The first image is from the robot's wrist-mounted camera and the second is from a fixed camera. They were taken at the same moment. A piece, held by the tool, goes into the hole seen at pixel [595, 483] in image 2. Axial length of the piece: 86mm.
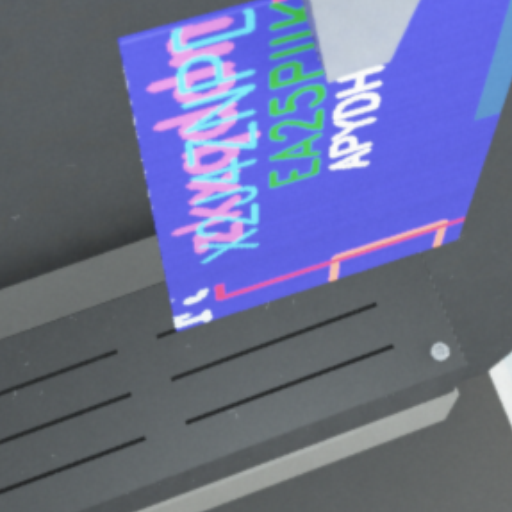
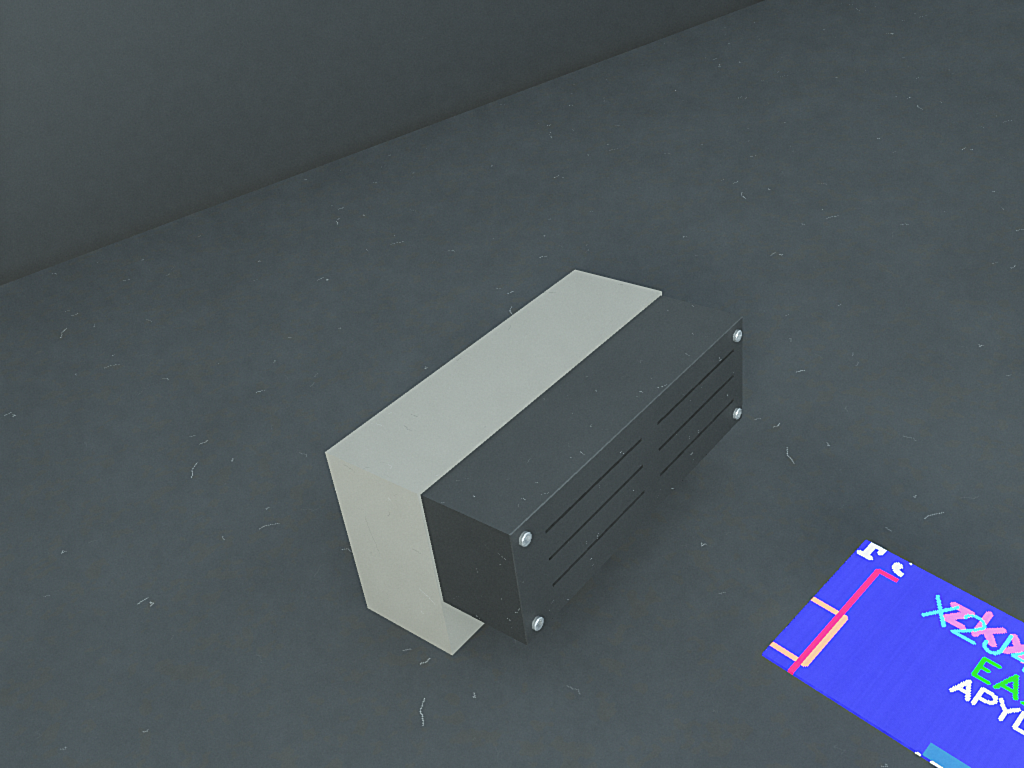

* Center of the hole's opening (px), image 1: [290, 384]
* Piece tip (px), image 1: [319, 282]
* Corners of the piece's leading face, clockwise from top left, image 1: [183, 325], [448, 237], [450, 241], [184, 329]
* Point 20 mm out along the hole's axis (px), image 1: [287, 367]
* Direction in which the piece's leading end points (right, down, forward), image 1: [-0.05, 0.43, 0.90]
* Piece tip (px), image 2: [816, 594]
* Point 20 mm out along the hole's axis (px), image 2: [648, 504]
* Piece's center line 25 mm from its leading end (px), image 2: [901, 643]
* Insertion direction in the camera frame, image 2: [-0.78, -0.27, 0.57]
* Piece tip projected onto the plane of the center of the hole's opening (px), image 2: [580, 498]
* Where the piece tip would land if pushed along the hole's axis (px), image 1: [322, 371]
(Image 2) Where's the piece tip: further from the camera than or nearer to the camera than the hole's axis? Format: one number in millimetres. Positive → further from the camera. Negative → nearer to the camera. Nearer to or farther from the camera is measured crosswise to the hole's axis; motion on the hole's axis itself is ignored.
-5.7
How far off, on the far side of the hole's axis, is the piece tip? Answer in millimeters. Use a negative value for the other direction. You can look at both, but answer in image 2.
-5.7
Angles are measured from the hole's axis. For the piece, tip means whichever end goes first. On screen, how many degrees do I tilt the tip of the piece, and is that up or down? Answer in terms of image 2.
8.1°, down
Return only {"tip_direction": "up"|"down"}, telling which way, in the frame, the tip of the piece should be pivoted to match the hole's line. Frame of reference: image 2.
{"tip_direction": "down"}
